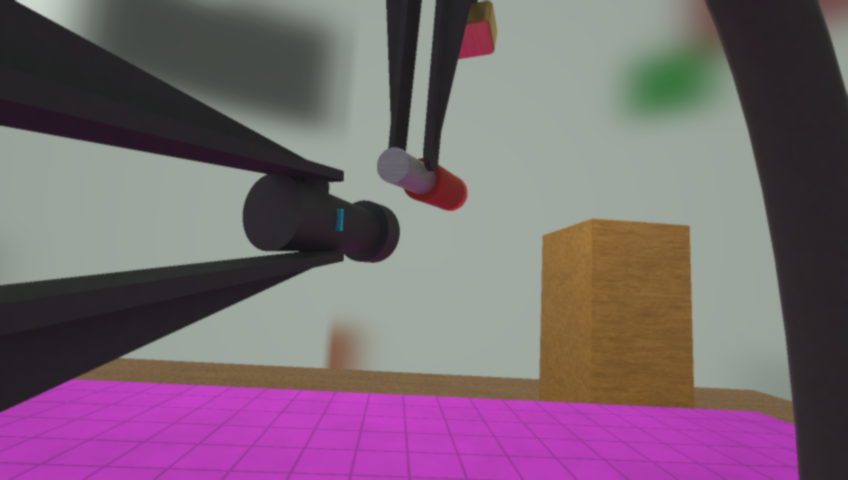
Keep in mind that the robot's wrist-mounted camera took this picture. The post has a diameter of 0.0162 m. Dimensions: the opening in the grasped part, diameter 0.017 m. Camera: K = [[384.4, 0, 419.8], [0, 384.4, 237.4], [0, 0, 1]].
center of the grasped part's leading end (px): (374, 233)
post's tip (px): (392, 165)
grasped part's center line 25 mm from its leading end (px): (339, 226)
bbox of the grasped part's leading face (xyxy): [350, 204, 400, 262]
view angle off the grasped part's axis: 32.5°
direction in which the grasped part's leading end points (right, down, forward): [0.42, 0.10, 0.90]
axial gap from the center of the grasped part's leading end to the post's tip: 9 mm
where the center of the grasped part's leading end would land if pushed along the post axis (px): (383, 234)

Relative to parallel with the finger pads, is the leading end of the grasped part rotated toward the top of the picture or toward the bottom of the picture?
down

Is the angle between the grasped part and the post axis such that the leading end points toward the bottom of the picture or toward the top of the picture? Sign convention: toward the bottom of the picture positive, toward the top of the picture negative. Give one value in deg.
2.7

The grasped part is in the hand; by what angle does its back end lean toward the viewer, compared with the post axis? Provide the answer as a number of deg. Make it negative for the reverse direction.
-5.3

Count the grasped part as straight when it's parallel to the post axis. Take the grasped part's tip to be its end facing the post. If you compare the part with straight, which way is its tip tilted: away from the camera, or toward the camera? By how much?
Toward the camera, 5.3 degrees
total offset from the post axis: 32 mm
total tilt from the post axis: 5.9°
